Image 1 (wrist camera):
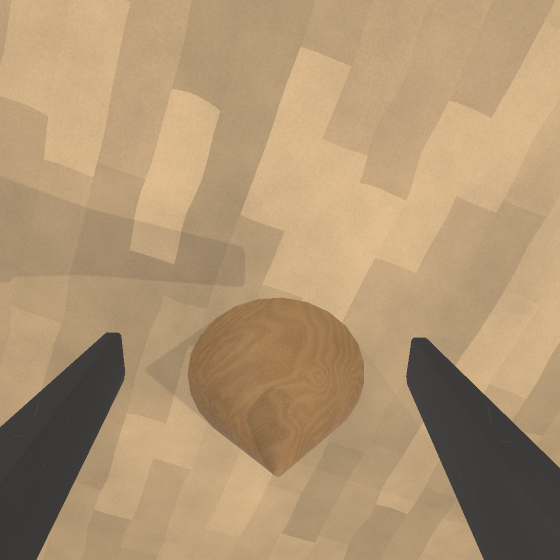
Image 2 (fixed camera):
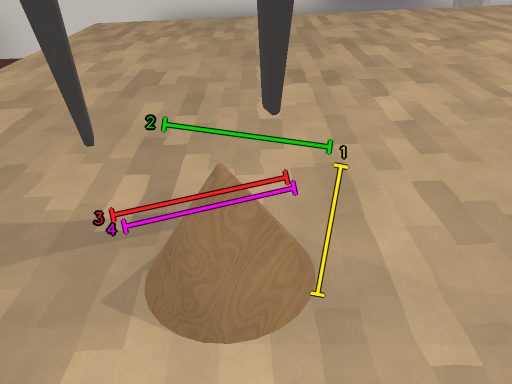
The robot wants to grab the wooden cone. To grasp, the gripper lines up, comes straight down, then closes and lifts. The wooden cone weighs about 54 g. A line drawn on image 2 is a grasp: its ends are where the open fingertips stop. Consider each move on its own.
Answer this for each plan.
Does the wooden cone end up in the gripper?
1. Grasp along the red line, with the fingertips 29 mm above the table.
No
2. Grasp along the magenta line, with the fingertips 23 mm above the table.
No
